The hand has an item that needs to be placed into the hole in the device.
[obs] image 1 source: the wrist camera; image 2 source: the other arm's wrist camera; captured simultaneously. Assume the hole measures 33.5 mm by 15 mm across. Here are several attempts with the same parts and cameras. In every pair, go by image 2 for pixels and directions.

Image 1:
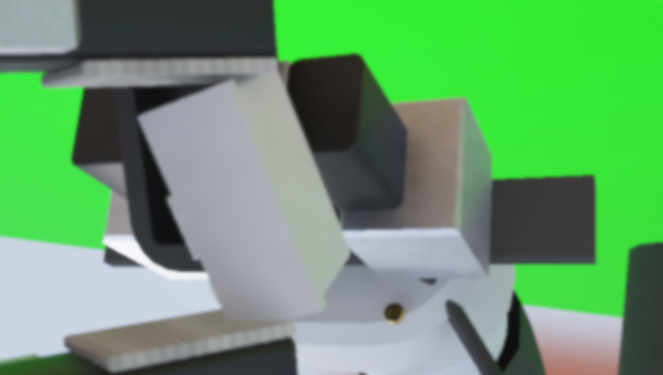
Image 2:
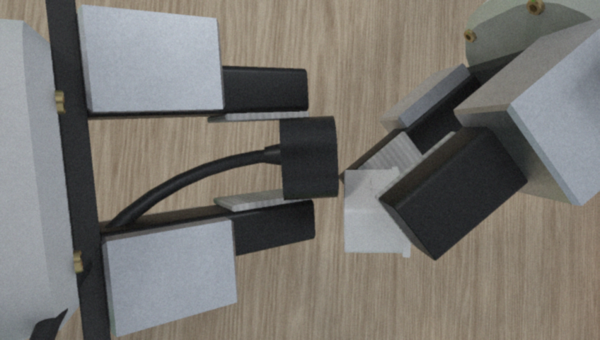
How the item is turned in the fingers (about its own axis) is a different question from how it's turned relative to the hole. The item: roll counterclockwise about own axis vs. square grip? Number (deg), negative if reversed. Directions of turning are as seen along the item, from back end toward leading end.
14.7
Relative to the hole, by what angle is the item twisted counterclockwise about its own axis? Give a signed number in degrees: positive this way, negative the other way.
14.4
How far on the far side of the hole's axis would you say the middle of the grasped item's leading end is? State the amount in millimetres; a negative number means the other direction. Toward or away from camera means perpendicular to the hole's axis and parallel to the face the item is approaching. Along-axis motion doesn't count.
-2
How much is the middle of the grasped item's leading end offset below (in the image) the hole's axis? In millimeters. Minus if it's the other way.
19
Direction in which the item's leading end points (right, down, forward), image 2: [-0.99, 0.02, 0.11]

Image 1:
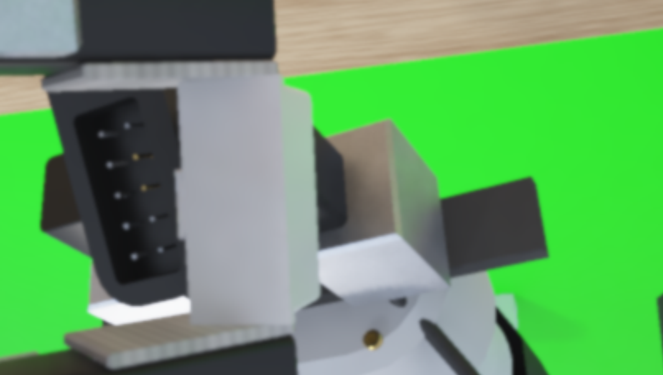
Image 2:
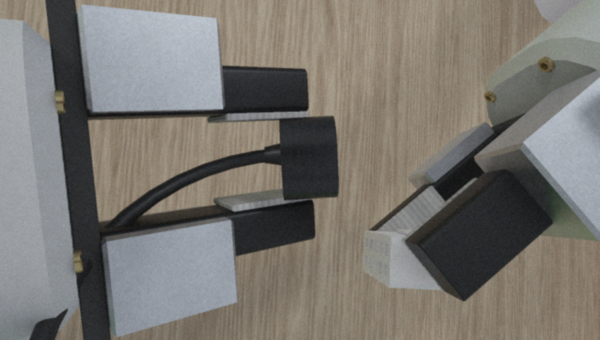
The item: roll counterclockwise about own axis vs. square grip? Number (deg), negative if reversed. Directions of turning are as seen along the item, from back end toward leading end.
-0.1
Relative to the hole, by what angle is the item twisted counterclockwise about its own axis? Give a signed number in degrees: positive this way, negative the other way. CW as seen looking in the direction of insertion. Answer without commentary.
-11.8
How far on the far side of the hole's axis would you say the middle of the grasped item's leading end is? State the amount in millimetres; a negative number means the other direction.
-1
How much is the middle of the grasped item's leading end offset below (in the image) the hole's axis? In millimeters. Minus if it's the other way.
35
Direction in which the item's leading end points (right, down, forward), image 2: [-0.99, -0.07, -0.08]
